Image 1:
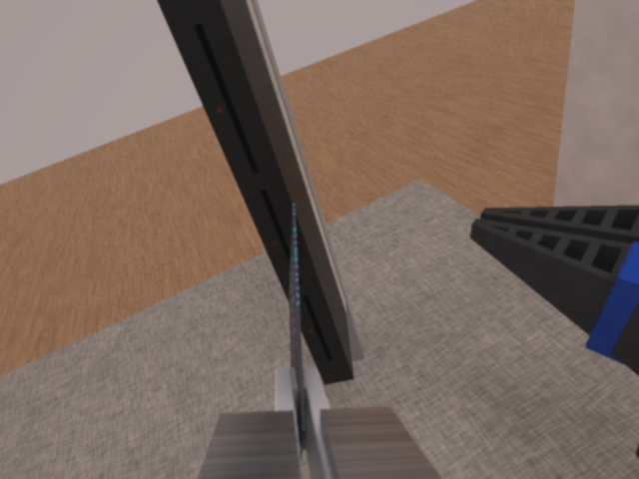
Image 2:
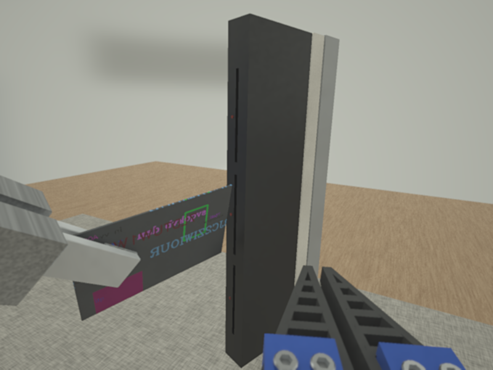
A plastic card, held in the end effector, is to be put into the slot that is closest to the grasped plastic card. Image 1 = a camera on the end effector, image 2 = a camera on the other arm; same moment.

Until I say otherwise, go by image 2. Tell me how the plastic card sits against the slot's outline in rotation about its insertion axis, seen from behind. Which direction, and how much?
Clockwise, 18.7 degrees

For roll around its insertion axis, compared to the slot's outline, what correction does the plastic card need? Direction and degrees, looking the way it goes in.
Counterclockwise 18.7°

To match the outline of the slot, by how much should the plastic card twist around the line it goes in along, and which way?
Anticlockwise, 18.7°.

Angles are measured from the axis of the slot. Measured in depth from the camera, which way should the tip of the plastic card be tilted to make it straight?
Away from the camera

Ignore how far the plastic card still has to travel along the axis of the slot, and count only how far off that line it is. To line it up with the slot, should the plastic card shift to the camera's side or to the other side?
the other side

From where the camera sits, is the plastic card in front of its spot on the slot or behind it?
in front

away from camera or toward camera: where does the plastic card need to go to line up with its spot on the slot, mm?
away from camera, 4.0 mm

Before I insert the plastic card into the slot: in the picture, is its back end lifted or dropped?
Dropped

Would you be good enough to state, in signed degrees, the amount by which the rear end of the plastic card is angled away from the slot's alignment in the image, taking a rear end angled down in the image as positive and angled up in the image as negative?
+6.0°

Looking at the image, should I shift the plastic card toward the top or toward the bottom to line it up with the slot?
Shift it toward the top of the image.
